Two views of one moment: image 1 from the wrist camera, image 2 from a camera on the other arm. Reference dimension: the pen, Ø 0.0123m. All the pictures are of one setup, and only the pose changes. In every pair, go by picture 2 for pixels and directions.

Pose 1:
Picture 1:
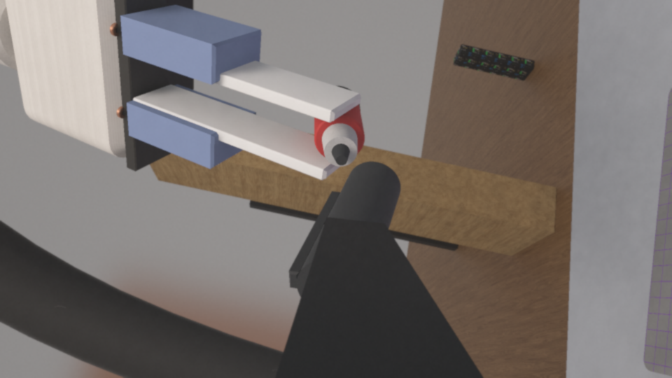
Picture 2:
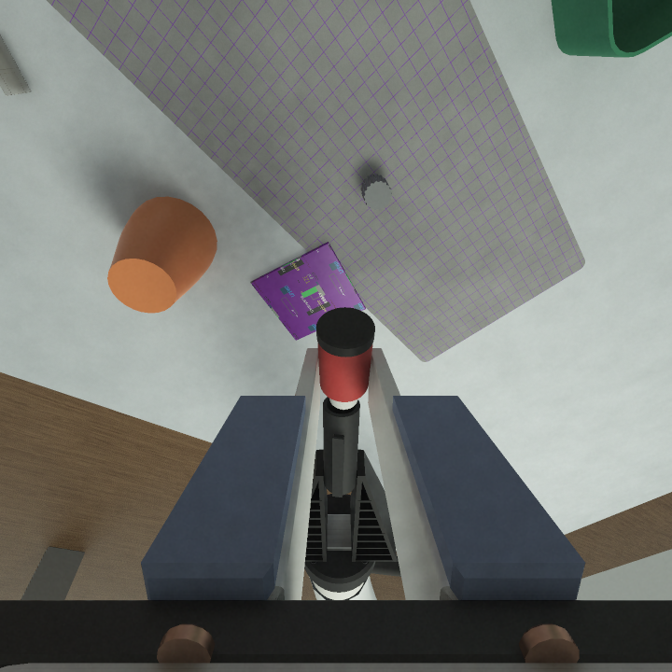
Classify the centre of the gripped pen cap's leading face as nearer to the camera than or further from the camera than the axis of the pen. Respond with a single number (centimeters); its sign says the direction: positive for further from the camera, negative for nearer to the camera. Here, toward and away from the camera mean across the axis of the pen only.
1.0
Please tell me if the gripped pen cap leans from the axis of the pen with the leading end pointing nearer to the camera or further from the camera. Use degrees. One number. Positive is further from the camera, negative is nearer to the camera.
17
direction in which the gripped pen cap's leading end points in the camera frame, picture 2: [0.01, -0.87, -0.49]

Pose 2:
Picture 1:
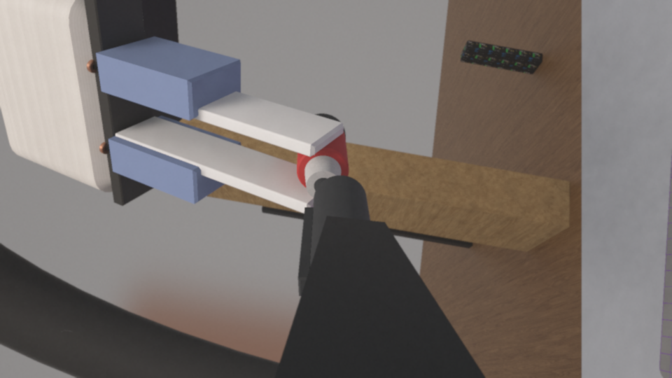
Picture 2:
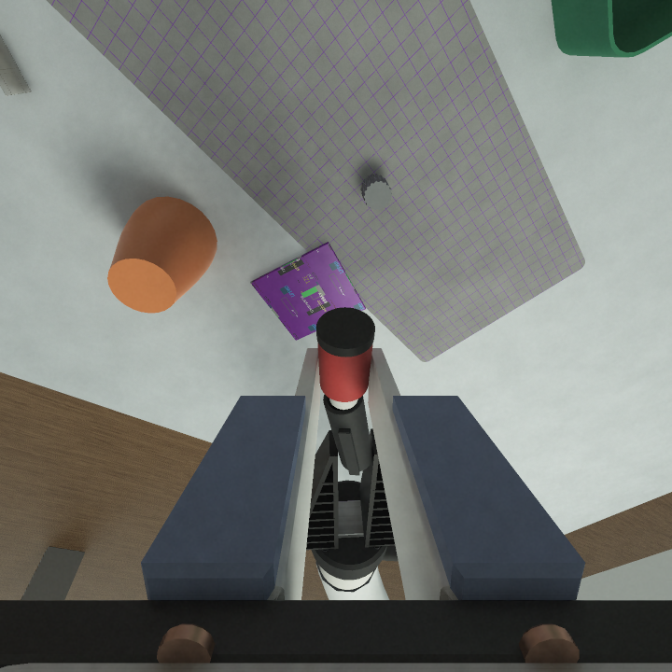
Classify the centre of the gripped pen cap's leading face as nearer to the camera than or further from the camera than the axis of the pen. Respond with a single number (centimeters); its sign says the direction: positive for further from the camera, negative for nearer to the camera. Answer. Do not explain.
0.5
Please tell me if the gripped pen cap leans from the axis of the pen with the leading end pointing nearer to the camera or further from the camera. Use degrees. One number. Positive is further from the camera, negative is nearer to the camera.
2
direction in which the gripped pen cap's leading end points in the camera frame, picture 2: [-0.15, -0.71, -0.69]

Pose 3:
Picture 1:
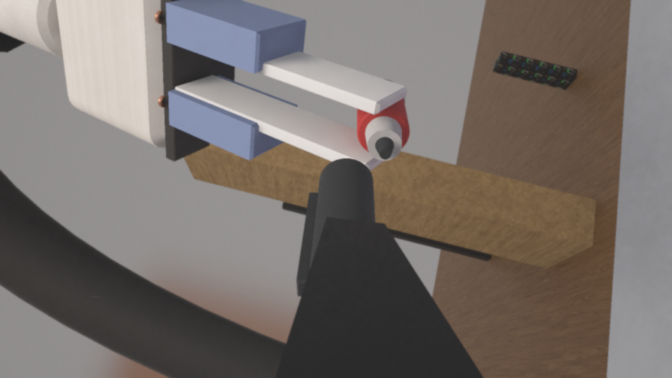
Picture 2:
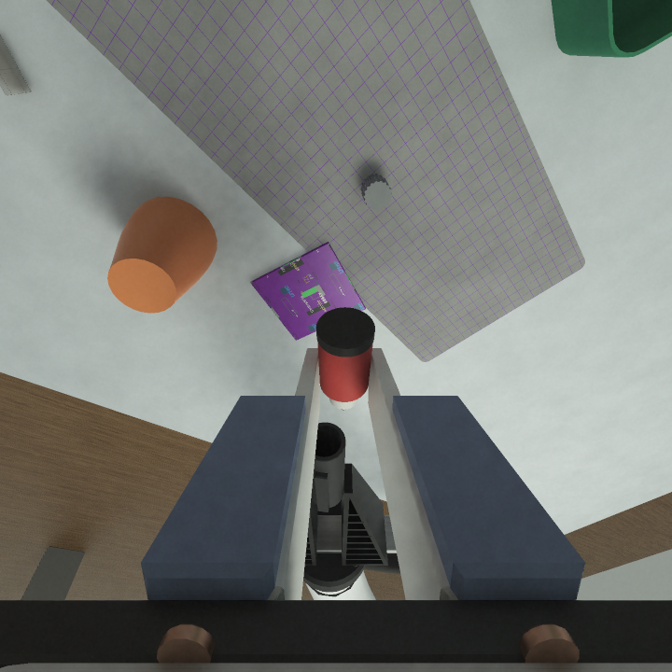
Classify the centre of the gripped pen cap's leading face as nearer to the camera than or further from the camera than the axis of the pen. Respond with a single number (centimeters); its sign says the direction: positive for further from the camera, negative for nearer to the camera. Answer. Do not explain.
-1.1
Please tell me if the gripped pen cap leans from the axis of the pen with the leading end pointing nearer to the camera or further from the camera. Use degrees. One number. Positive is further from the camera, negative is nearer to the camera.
0
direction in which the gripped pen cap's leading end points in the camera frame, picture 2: [0.00, -0.69, -0.72]

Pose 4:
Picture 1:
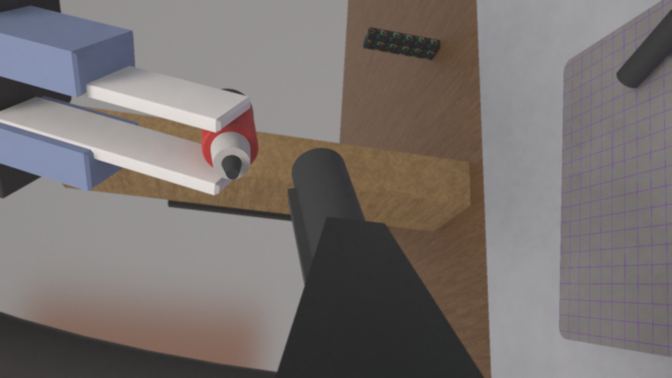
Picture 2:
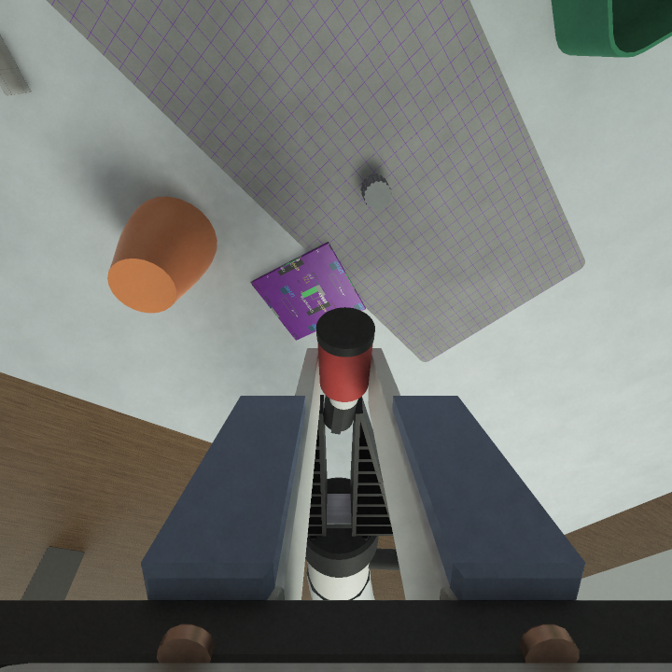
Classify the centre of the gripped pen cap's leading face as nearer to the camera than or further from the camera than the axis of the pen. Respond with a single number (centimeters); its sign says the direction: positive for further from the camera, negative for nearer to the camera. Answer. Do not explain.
2.5
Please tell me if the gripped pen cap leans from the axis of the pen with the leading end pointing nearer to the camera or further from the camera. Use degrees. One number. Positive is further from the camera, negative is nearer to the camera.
0
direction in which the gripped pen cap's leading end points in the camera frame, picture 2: [0.07, -0.69, -0.72]

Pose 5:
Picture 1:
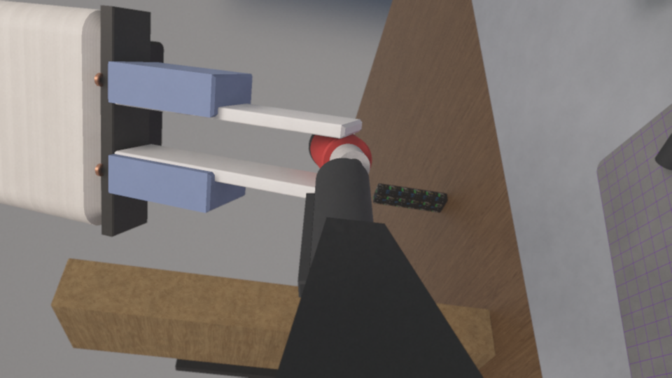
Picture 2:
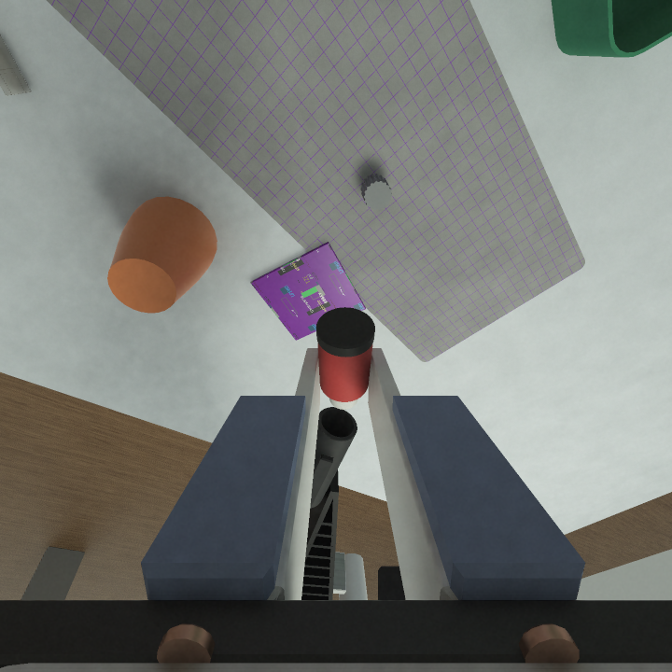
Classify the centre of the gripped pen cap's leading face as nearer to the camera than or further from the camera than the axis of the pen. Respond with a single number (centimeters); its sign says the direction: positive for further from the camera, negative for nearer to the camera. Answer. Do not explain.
-0.6
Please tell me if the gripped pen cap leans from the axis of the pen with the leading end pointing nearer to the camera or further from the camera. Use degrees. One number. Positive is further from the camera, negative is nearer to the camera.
10
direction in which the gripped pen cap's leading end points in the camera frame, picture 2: [0.29, -0.77, -0.56]

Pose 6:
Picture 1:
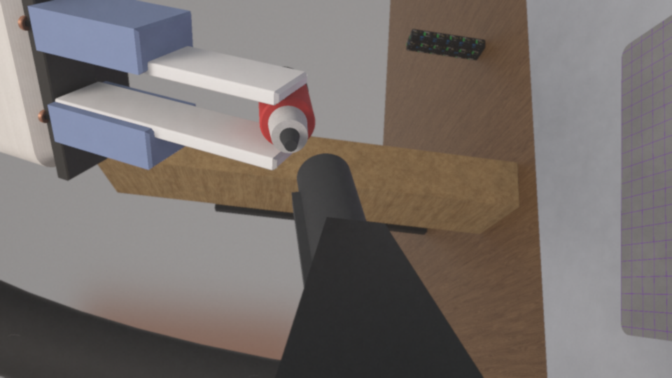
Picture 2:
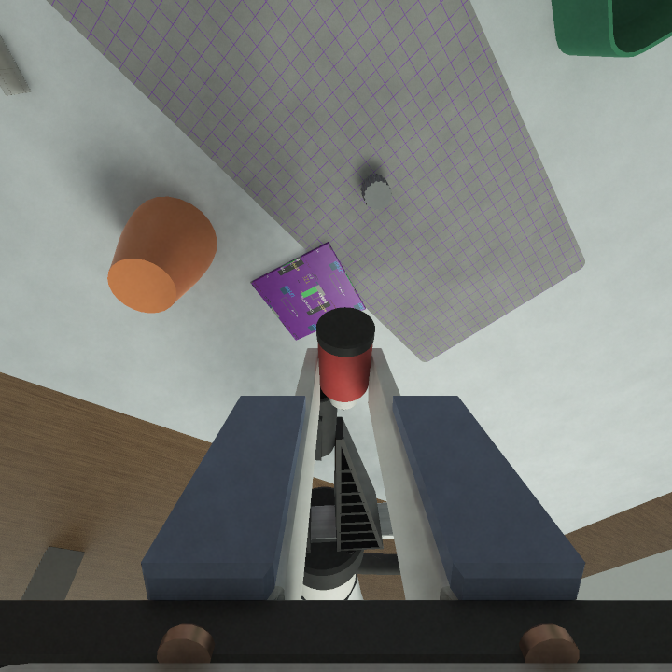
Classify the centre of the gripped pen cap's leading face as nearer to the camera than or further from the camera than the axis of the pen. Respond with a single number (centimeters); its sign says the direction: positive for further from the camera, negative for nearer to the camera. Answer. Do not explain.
1.1
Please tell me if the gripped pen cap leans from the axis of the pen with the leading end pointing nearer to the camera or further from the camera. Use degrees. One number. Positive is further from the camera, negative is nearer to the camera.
-1
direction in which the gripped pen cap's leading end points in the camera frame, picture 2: [0.04, -0.69, -0.73]
